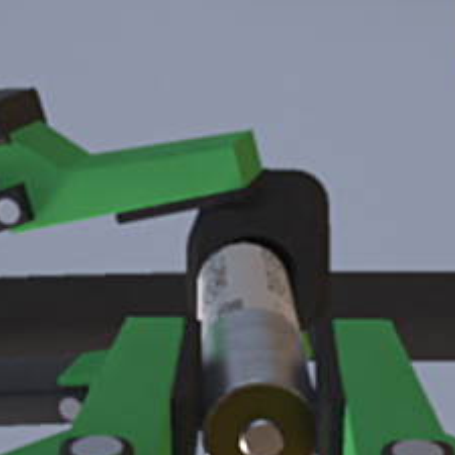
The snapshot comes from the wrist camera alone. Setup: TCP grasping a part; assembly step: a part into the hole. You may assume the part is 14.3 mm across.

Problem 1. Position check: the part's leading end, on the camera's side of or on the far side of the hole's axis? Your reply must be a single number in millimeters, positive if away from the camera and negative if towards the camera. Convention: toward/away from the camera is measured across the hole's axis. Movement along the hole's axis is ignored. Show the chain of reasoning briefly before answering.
Tip at [242, 285], hole at [253, 277]
Gap along the axis ≈ 9.4 mm
Pushed straight in, it lands at [246, 266]
Its miss has a component of 9.7 px towards the camera
Scale that way ≈ 5.58 px/mm
Offset = 9.7 / 5.58 = 1.7 mm
Answer: -1.7
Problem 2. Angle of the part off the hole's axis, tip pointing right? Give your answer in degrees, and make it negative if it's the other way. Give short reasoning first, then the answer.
Tip at [242, 285]
50 mm back along its center line: [262, 436]
If it were straight, that would be at [213, 432]
The difference has a component of 48.8 px right
At about 8.58 px/mm, that's 48.8 / 8.58 = 5.7 mm
Its rear end leans asin(5.7 / 50) = 7° that way, so its tip points left
Answer: -7
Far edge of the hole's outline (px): [246, 317]
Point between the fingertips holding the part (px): [258, 366]
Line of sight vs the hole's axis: 20°
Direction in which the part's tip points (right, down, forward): [-0.06, -0.31, 0.95]
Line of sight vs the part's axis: 21°
